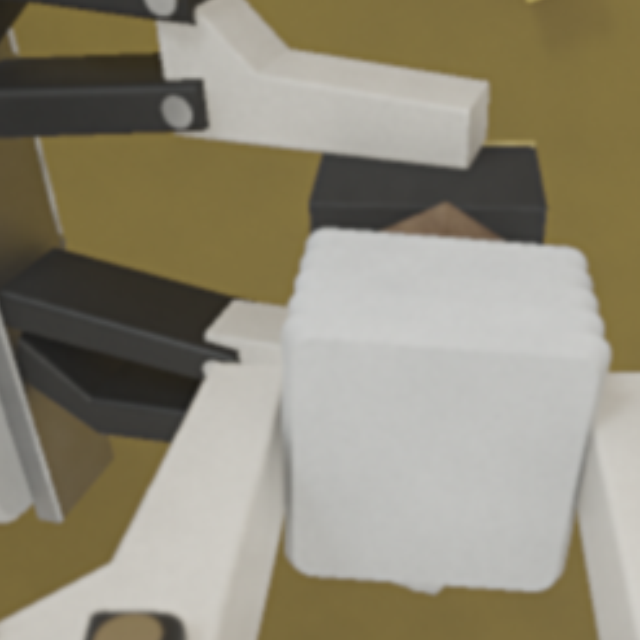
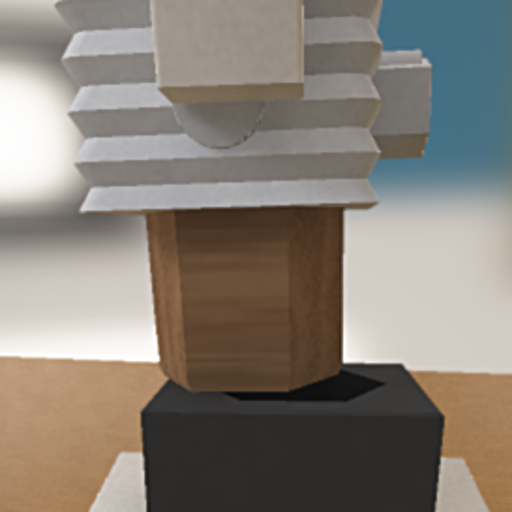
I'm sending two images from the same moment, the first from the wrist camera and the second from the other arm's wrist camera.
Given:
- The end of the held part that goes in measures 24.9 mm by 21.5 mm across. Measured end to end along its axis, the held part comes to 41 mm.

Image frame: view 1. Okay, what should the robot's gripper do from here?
Swing the held part's back end 2° further from the camera, pivoting on its tip. Twist it 4° anticlockwise, as seen from its back end. Shift the held part 2 mm to the left and 6 mm further from the camera. Then push it straight in.
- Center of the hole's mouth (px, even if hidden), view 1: x=425, y=320
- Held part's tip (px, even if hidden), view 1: x=438, y=286
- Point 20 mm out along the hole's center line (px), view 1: x=422, y=405
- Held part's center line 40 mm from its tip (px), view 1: x=434, y=468
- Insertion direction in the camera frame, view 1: [0.02, -0.61, 0.79]
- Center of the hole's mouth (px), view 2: x=292, y=382
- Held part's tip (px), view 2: x=250, y=374
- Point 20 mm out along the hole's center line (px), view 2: x=295, y=219
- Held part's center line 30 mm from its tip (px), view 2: x=239, y=122
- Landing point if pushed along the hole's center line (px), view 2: x=250, y=379
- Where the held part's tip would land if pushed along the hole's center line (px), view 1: x=438, y=284
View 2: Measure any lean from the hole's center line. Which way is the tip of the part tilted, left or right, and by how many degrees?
Right, 2 degrees
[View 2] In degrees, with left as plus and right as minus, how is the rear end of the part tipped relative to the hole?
+2°
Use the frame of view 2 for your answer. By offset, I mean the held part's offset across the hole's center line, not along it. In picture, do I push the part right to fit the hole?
Yes
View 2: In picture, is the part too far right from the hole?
No
